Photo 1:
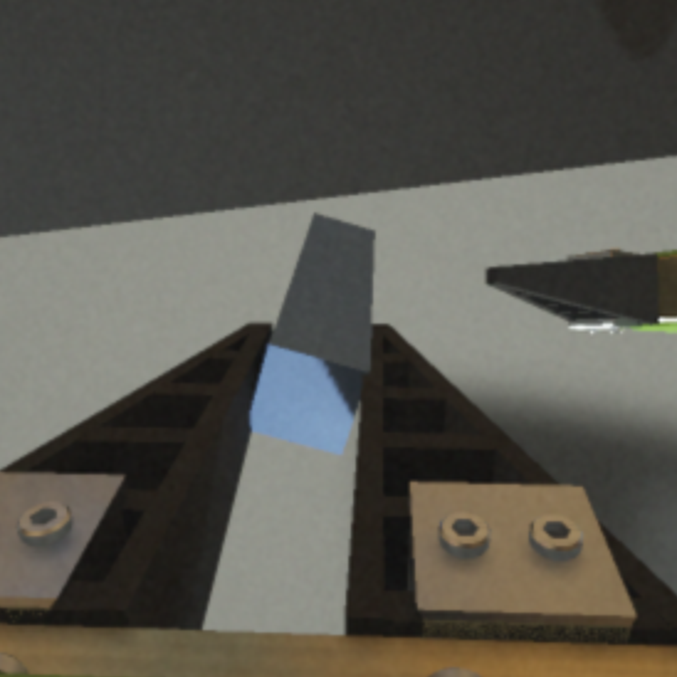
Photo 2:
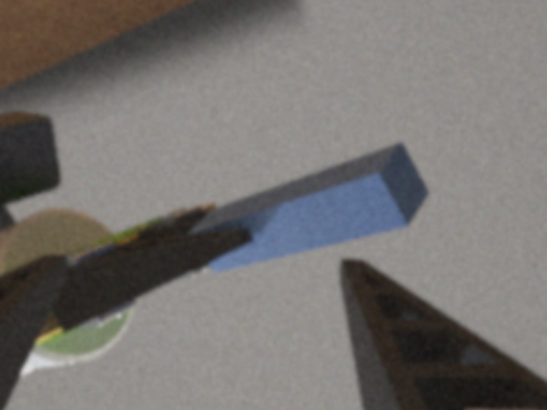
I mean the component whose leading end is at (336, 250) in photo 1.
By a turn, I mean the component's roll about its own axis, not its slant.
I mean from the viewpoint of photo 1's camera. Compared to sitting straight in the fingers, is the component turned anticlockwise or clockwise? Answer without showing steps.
Clockwise

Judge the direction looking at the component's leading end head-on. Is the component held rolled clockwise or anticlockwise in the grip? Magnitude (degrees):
Anticlockwise, 16 degrees

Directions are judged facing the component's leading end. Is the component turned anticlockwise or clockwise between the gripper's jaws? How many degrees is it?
Anticlockwise, 16 degrees
